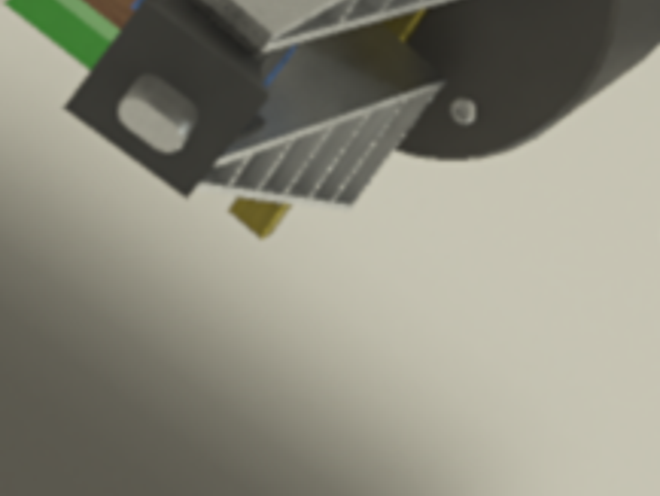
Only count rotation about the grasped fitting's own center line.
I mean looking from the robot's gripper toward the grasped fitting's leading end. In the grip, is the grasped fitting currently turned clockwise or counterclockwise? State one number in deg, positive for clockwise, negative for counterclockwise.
-4

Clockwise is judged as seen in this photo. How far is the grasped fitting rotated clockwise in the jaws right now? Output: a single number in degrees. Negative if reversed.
4

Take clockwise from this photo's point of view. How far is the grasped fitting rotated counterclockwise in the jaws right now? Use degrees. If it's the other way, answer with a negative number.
-4
